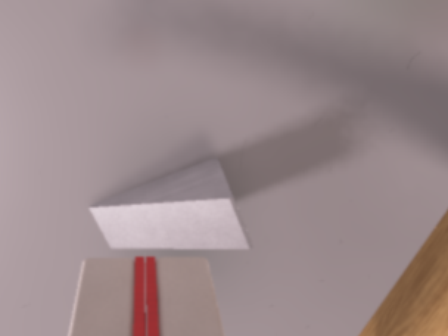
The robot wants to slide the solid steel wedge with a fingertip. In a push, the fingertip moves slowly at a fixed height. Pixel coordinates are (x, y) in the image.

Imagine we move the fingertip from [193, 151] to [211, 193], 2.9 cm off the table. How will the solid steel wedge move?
It slides, and turns clockwise by about 15° (seen from above).
